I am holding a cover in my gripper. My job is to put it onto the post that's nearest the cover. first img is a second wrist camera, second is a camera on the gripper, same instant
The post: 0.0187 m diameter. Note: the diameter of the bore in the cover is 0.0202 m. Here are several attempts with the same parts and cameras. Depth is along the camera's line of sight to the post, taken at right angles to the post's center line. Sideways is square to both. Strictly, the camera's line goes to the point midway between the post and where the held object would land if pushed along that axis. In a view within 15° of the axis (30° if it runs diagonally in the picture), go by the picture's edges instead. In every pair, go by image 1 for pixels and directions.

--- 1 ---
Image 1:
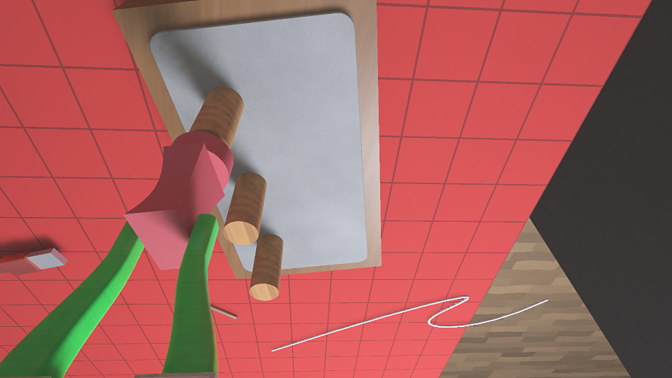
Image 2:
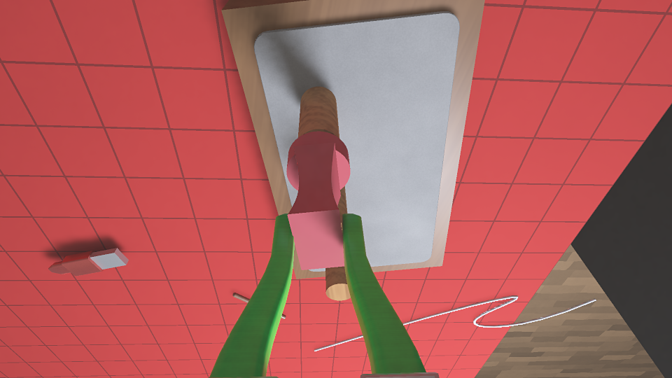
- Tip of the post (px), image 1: [207, 147]
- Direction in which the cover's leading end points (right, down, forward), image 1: [-0.04, -0.65, 0.76]

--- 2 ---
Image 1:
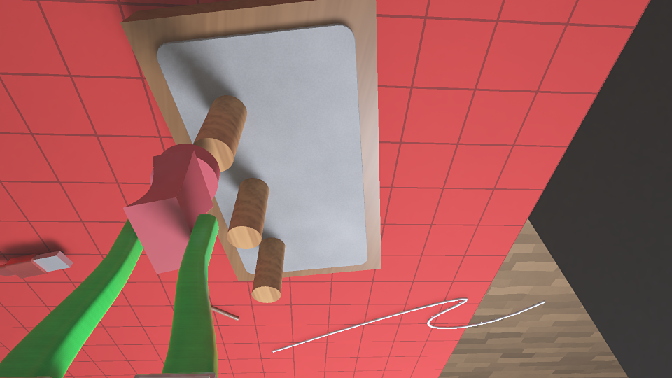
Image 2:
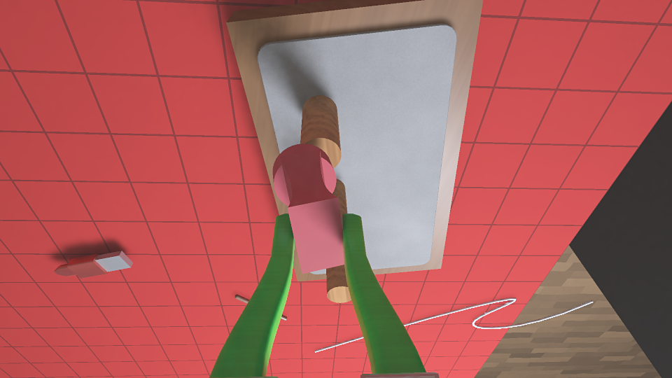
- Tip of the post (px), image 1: [212, 155]
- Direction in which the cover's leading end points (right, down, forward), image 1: [-0.19, -0.49, 0.85]
